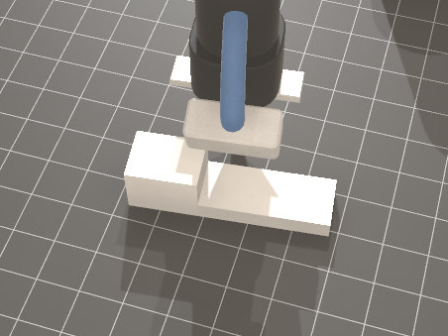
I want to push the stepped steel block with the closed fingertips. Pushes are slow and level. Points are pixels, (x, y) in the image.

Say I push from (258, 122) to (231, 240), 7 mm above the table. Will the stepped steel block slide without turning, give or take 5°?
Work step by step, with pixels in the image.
In the image, it goes mostly down.
The center of mass is at (207, 183). Projected to the push's height, it's at (207, 188).
The push's line passes right of the center of mass.
Pushing down, right of the center of mass, turns it clockwise.
Answer: No
